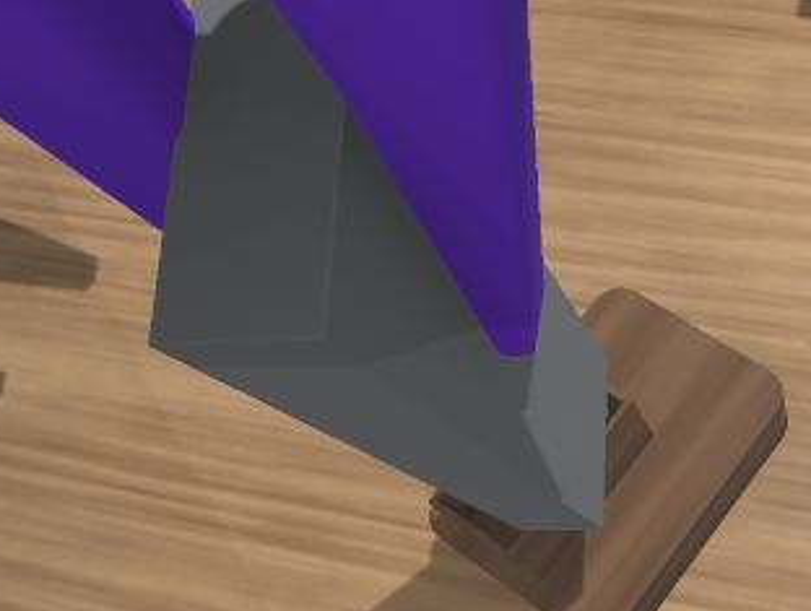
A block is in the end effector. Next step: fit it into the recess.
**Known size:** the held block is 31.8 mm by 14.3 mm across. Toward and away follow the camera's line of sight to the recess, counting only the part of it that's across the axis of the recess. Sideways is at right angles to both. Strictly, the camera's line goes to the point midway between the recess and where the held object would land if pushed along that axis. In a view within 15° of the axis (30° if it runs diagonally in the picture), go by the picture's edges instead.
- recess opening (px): [530, 450]
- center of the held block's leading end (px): [566, 443]
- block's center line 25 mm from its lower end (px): [503, 386]
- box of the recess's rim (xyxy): [436, 356, 623, 551]
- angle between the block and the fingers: 12°
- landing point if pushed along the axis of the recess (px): [578, 456]
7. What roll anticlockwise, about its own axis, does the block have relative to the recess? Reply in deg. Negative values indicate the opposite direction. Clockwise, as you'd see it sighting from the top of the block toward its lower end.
35
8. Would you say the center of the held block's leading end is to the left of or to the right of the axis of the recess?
right
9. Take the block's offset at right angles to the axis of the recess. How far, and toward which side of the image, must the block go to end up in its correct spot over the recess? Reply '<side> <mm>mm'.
left 5.6mm
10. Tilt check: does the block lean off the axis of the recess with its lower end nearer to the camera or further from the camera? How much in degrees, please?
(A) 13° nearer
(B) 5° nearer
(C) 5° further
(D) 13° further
C
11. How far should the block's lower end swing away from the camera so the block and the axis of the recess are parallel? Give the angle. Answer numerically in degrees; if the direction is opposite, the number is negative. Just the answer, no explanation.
-5
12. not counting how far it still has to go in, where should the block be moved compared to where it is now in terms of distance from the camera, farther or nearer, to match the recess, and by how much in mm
farther, 7.5 mm
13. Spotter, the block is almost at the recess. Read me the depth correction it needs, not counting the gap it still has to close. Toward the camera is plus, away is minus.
-7.5 mm
